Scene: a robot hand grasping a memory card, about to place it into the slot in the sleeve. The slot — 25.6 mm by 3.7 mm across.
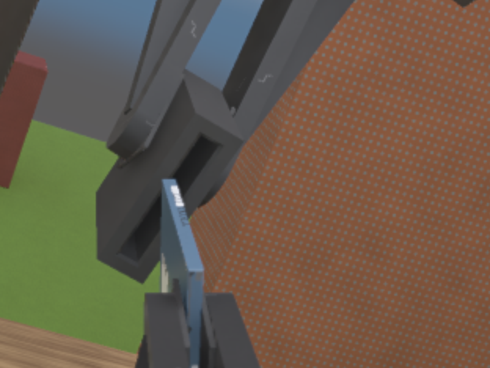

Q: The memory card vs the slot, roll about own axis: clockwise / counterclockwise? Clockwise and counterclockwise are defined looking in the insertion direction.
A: counterclockwise
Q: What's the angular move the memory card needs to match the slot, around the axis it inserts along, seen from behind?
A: 31 degrees clockwise
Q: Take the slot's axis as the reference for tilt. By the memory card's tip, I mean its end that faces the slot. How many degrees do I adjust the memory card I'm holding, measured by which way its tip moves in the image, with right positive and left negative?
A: 2°
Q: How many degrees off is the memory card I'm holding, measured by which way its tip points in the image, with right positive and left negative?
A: -2°
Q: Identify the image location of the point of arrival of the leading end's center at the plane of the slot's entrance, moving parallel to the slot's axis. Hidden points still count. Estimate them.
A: (166, 239)
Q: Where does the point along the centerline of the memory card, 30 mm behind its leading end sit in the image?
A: (190, 338)
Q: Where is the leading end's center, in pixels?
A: (166, 243)
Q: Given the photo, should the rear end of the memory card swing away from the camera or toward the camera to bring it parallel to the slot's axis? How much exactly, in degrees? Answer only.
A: toward, 1°
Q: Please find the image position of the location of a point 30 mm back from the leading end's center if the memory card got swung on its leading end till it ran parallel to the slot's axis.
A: (183, 337)
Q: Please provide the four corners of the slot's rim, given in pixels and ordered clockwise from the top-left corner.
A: (200, 136), (219, 146), (137, 264), (119, 254)
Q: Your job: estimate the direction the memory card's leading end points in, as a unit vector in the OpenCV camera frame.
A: [0.00, -0.36, 0.93]
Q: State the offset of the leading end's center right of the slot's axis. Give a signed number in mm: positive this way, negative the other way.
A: -1.6
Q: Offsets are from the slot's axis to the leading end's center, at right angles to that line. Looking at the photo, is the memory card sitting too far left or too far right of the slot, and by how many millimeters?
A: Too far left, 1.6 mm
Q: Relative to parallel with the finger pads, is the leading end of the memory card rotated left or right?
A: left
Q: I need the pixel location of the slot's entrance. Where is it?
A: (168, 202)
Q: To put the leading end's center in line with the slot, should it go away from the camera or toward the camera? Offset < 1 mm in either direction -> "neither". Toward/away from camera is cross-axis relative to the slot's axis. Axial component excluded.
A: toward
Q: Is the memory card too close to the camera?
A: No.
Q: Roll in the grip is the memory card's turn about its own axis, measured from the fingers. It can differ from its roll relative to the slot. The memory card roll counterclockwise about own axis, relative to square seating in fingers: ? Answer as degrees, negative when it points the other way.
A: 0
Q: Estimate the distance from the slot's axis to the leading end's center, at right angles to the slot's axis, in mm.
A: 7.2 mm
